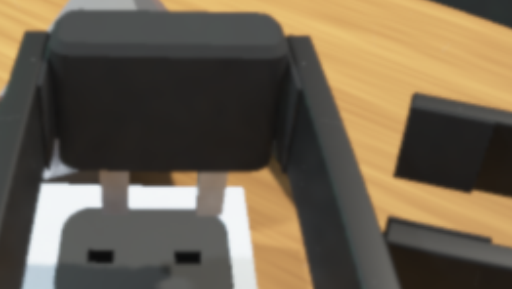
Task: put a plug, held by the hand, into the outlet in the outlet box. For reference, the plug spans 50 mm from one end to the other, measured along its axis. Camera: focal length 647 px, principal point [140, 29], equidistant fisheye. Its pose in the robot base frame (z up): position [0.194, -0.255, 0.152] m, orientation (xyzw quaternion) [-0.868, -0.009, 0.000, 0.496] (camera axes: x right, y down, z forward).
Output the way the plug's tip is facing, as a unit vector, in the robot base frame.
[0.00, 0.00, -1.00]
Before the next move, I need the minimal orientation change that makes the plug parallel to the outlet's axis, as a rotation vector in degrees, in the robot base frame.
[0, 0, 0]
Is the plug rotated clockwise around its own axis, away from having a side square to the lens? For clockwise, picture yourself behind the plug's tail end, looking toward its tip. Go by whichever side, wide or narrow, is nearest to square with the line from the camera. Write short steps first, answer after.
Across its tip, its midline runs from [102, 209] to [221, 211]
Square to the camera, that would run from [102, 208] to [221, 212]
So it's rolled about 2° counterclockwise
Answer: no
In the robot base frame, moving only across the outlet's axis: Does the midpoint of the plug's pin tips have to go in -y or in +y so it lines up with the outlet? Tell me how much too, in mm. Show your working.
Move right ≈ -4.0 mm, along [1.00, -0.02, 0.00]
Move away from the camera ≈ -1.1 mm, along [0.02, 1.00, 0.00]
y: -4.0 × -0.02 + -1.1 × 1.0 = -1.0 mm
Answer: 1.0 mm -y
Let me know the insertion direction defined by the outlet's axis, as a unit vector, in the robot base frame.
[0.00, 0.00, -1.00]
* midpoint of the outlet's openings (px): [144, 257]
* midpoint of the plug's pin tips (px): [162, 211]
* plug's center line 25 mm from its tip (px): [165, 130]
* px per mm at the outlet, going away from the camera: 3.0
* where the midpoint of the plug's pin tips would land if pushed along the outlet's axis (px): [160, 254]
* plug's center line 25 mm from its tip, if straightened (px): [165, 130]
